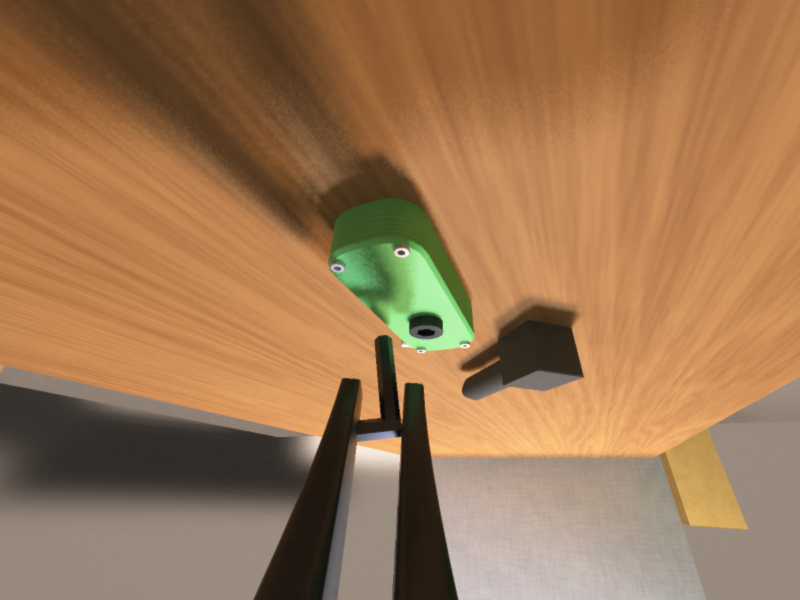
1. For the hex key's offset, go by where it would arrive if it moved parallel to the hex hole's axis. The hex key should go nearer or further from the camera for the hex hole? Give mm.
Nearer, 5 mm.
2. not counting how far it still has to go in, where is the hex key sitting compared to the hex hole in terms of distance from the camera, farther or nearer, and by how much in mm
farther, 5 mm
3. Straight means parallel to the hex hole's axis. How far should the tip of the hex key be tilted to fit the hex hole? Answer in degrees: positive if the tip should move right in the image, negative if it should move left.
+8°
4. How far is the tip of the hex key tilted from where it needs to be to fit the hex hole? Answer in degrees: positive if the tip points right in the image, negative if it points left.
-8°
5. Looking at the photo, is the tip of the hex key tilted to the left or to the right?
To the left.
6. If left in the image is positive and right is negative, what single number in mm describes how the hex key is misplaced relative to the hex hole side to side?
+17 mm
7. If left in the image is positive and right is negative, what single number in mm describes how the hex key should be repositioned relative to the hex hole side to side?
-17 mm
